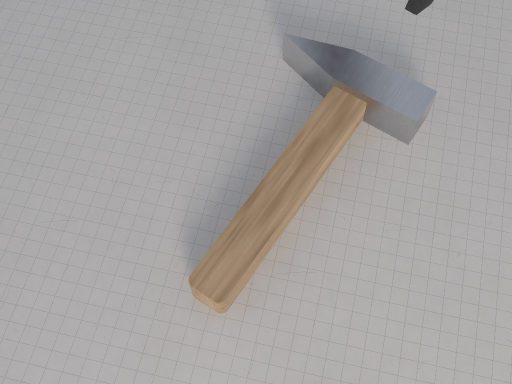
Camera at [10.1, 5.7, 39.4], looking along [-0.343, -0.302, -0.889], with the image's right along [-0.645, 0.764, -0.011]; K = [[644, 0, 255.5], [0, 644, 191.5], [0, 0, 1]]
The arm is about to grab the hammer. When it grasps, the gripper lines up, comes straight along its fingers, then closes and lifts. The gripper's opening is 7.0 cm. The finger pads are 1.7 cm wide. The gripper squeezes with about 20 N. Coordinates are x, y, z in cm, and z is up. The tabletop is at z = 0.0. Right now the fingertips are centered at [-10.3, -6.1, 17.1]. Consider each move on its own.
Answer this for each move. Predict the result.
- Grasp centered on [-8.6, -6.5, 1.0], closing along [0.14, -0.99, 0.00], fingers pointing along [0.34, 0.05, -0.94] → It swings in the fingers, since they grip too far from its center of mass.
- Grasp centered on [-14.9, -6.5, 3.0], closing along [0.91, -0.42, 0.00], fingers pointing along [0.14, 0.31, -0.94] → It slips out of the fingers as they lift.
